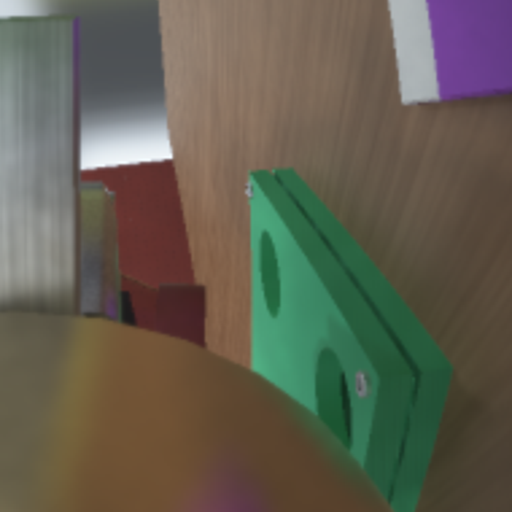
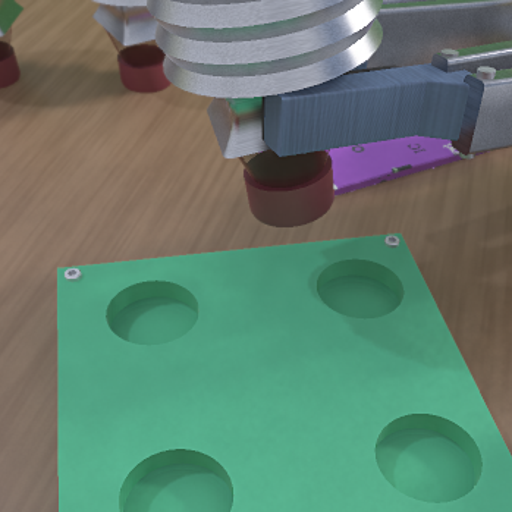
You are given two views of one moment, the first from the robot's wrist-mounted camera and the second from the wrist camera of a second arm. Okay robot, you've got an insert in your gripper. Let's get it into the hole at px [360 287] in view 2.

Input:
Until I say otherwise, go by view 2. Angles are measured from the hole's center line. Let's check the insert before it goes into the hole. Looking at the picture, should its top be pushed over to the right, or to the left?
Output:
Right

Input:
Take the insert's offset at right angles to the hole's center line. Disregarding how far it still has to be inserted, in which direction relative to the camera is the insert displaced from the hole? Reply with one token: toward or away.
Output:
away

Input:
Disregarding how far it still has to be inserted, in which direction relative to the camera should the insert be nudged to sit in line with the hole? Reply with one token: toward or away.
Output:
toward

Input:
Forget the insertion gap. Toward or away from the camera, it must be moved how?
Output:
Toward the camera

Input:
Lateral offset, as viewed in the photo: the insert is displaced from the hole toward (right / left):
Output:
Left

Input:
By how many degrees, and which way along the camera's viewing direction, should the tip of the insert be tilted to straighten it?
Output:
2° away from the camera

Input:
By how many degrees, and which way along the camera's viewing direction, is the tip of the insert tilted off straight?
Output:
2° toward the camera
